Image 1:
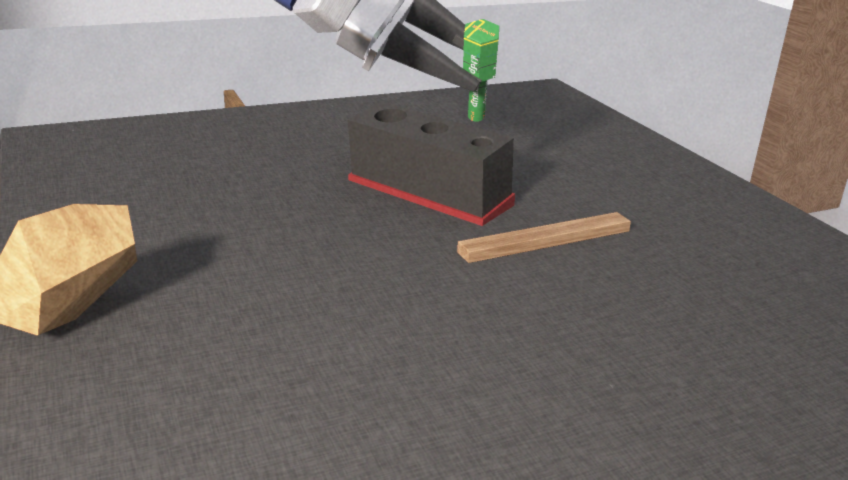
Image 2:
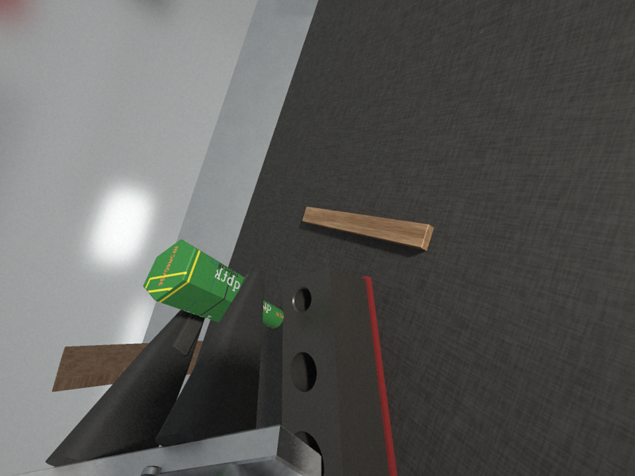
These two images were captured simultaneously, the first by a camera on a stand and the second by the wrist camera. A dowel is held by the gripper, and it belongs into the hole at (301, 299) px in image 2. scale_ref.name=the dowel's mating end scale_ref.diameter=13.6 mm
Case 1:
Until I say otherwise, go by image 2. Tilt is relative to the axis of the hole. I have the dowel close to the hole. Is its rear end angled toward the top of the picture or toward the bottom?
Top
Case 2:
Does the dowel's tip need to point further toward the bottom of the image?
No
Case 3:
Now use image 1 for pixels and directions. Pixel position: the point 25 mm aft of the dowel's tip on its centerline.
(477, 92)
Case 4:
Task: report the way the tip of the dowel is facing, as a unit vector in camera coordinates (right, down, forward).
[0.00, 0.63, 0.78]
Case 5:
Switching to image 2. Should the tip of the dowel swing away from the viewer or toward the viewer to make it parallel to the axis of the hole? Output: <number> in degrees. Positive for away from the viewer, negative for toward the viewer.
-12
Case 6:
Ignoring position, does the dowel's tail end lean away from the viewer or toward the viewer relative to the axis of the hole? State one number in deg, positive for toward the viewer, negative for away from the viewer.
12
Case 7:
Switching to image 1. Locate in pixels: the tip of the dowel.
(476, 116)
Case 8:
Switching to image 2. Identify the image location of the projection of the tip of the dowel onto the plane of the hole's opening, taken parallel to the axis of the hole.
(290, 319)
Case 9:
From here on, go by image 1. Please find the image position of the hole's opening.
(481, 141)
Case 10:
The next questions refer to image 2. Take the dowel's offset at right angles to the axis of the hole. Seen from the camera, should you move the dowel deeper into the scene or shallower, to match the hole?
Shallower
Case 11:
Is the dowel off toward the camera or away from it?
away
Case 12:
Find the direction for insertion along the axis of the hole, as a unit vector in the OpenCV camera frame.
[0.62, 0.27, 0.73]
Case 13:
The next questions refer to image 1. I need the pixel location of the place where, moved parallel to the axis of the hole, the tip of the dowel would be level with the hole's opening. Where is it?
(476, 132)
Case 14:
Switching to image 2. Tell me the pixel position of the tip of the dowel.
(275, 318)
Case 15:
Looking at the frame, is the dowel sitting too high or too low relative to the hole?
Too low
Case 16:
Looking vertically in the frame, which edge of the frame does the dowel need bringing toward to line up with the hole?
The top edge
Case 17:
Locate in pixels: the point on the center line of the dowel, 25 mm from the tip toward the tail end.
(253, 307)
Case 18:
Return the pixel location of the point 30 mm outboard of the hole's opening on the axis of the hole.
(269, 295)
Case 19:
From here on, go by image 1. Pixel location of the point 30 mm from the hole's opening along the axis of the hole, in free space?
(482, 106)
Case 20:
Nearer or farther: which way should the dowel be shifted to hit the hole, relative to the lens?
Nearer
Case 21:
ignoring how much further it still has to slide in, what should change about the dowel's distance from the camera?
make it closer
